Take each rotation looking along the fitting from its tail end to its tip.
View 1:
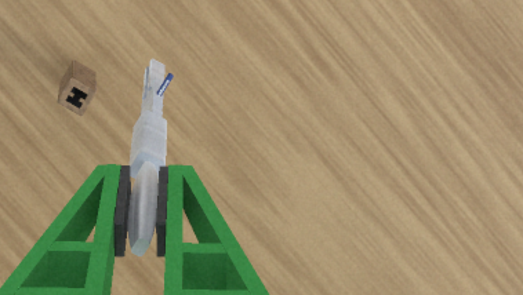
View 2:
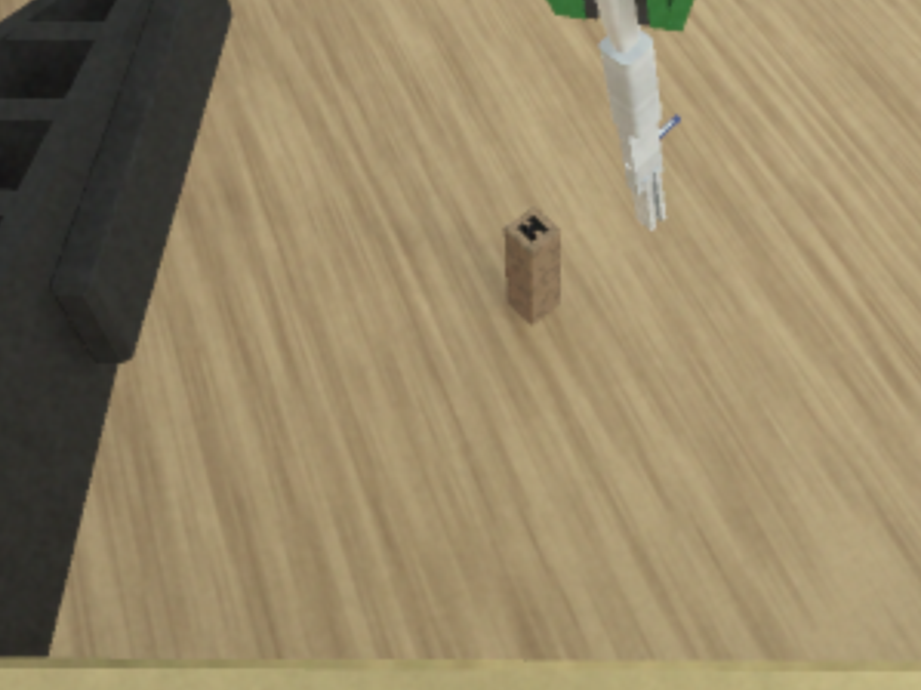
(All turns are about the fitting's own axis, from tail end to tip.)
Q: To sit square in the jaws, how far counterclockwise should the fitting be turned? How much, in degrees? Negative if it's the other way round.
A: 30

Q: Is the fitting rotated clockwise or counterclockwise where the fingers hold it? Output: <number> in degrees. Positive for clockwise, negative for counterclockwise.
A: 30
